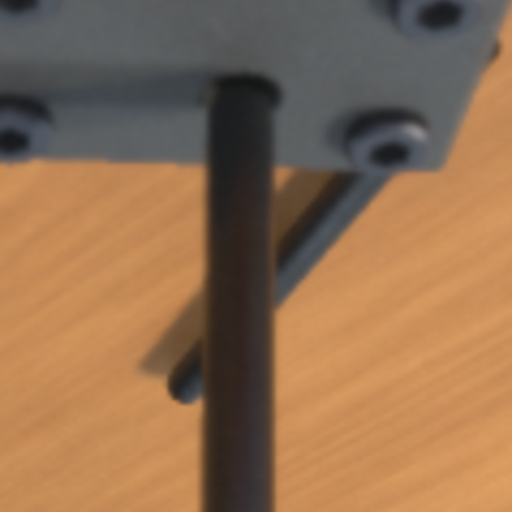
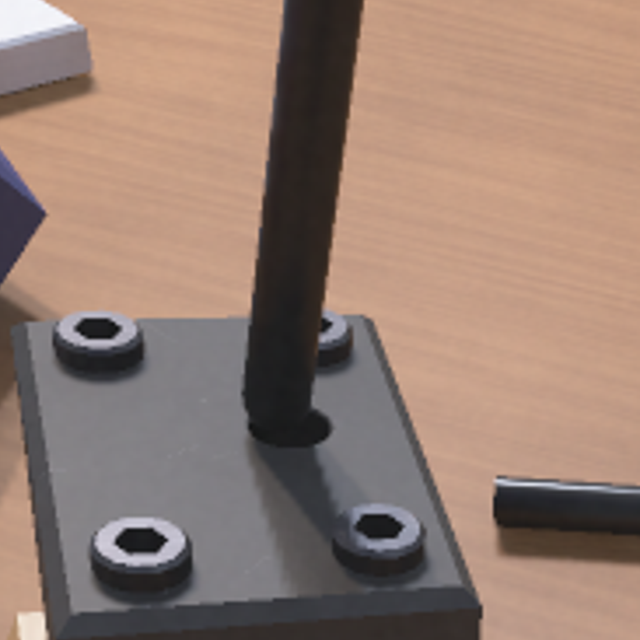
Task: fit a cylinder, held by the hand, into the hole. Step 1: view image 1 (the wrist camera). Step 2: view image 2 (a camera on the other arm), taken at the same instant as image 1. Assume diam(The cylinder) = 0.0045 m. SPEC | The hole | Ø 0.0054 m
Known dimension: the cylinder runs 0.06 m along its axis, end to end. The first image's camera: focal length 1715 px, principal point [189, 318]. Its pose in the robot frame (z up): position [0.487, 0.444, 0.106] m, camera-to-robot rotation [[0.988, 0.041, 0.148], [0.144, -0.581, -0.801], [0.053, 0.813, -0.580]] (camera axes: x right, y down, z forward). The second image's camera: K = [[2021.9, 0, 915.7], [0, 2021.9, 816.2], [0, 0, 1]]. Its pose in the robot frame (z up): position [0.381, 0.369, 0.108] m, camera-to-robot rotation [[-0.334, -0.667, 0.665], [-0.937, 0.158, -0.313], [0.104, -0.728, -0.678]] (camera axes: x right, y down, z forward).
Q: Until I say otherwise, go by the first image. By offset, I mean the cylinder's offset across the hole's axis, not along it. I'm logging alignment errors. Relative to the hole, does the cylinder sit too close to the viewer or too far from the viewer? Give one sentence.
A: It sits too close to the viewer.
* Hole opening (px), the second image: [289, 425]
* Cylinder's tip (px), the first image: [240, 91]
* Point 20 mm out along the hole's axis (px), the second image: [284, 148]
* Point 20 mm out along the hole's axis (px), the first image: [260, 362]
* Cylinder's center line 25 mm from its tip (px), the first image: [238, 449]
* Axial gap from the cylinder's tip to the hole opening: 0.2 mm
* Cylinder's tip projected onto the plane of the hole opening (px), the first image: [240, 88]
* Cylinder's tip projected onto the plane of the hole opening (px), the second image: [273, 428]
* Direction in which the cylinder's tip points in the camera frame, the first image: [0.02, -0.91, 0.42]
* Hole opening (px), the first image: [241, 99]
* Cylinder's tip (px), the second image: [273, 425]
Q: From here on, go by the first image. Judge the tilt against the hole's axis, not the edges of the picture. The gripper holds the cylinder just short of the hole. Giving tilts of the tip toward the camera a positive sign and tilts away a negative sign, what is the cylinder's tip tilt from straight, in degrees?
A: +6°
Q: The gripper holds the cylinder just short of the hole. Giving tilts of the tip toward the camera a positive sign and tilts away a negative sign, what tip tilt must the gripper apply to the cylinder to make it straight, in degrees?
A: -6°
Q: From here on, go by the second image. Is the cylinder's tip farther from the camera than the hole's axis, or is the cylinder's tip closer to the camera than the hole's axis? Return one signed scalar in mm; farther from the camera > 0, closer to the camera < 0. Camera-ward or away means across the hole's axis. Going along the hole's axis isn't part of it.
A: -0.4
